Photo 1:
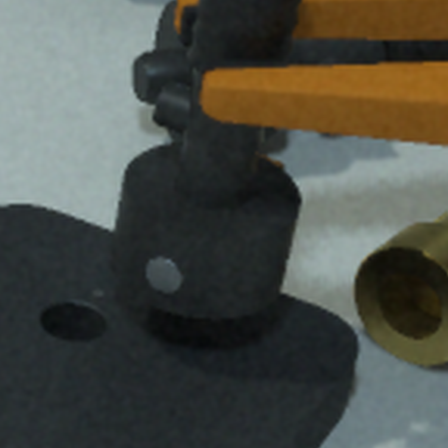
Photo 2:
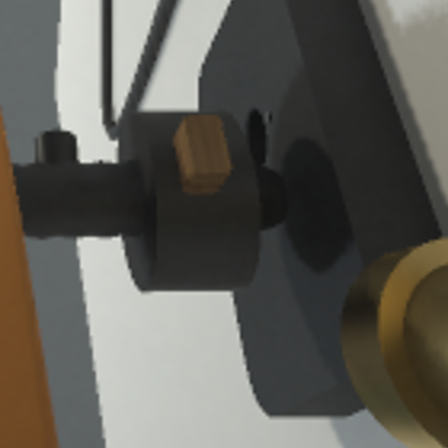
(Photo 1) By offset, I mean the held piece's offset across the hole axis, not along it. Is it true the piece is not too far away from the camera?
No
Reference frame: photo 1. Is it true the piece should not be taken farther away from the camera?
Yes
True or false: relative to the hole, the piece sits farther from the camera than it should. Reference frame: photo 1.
True
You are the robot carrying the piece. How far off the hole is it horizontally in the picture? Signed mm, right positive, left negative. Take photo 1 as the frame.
+17.6 mm
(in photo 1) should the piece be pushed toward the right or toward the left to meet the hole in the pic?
toward the left
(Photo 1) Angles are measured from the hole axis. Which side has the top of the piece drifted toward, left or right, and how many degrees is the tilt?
Right, 2°
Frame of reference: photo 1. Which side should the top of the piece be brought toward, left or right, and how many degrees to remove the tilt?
Left, 2°
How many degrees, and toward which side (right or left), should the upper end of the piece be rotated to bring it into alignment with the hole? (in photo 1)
2° to the left
